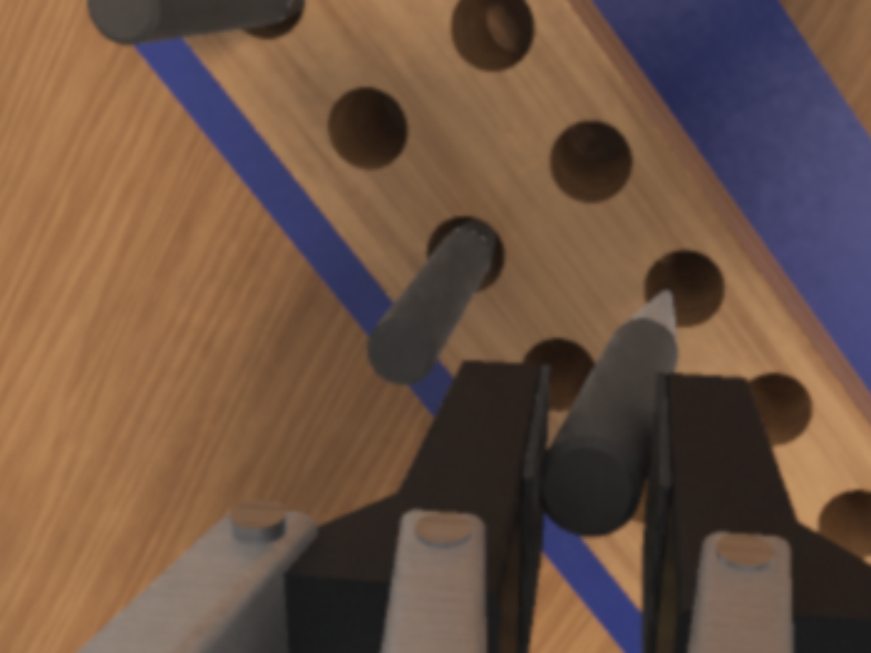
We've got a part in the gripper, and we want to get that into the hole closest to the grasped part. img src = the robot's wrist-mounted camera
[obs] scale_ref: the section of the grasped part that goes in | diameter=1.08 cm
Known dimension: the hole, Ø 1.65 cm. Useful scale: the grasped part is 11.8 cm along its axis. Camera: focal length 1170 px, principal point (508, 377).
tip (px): (666, 295)
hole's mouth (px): (684, 289)
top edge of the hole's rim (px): (686, 249)
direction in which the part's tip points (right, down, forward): [0.20, -0.23, 0.95]
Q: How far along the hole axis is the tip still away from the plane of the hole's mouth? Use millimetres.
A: Can't tell exactly when looking along the axis: about 0 to 12 mm. A side view would settle it.
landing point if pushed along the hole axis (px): (665, 285)
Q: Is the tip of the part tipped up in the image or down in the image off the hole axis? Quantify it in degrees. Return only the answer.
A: down, 5°
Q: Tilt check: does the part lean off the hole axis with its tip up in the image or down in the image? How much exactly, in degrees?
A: down, 5°
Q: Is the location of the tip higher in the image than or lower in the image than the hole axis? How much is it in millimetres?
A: higher, 0.8 mm
